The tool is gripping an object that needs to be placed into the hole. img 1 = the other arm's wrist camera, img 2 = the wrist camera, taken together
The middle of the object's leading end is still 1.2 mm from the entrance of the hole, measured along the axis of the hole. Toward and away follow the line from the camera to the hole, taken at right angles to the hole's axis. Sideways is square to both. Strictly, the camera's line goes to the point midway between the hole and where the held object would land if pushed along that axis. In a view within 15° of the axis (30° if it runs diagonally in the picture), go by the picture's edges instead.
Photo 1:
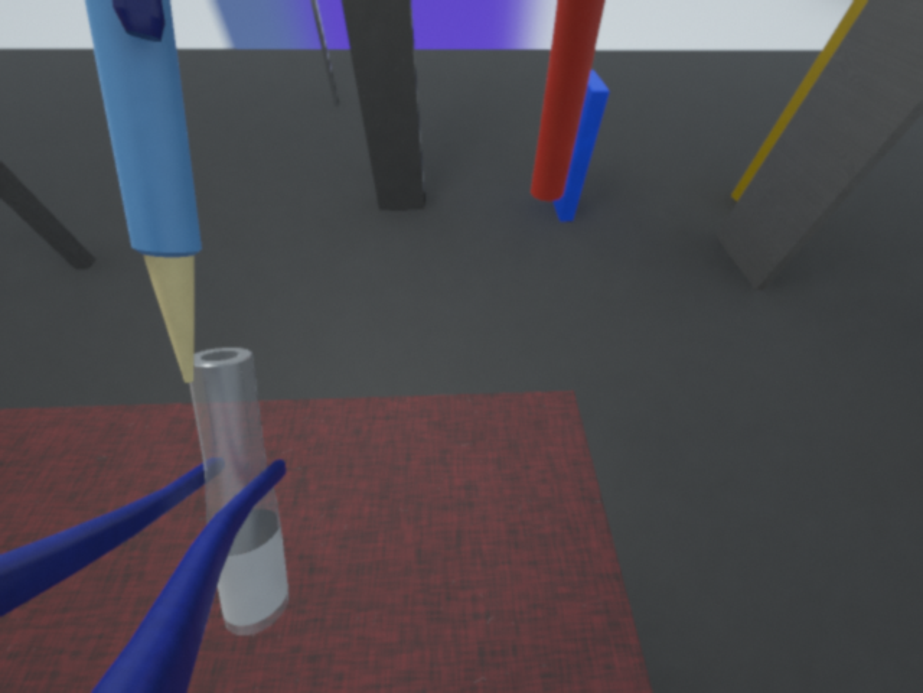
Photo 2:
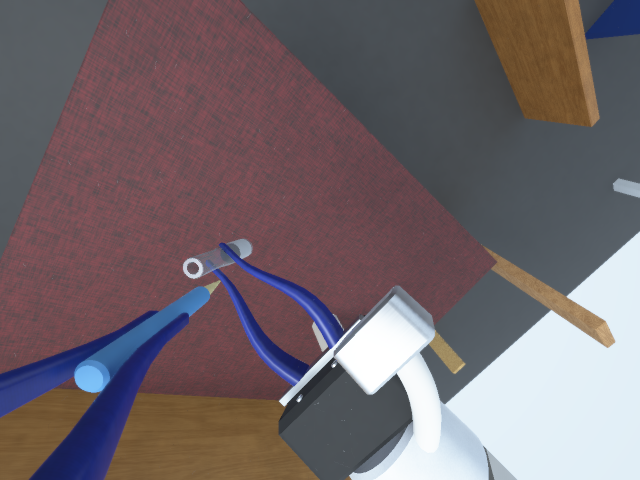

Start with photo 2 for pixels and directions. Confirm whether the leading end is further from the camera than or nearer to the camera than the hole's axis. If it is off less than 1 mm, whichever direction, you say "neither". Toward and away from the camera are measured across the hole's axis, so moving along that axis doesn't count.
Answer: Nearer
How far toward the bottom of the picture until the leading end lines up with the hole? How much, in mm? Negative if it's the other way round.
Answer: -15
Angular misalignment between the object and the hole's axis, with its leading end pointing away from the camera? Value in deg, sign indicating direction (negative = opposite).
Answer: 6
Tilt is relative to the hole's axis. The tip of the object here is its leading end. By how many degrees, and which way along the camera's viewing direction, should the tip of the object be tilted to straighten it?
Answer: 6° toward the camera
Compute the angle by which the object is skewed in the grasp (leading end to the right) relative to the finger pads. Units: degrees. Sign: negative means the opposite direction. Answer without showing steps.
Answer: -2
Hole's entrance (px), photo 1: (220, 355)
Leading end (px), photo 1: (189, 381)
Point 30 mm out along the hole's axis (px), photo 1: (201, 229)
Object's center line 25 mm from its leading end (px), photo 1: (169, 254)
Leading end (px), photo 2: (219, 281)
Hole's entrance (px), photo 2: (192, 268)
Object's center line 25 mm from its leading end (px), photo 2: (201, 294)
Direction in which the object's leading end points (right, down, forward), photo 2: [-0.01, -0.12, 0.99]
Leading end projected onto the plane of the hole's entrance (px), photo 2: (220, 280)
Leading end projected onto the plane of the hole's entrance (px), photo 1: (190, 386)
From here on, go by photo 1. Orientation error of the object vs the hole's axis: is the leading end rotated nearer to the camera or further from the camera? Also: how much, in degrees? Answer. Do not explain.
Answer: 7° further
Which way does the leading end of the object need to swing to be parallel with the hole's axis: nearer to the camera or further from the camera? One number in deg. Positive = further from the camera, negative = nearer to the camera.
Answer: -7
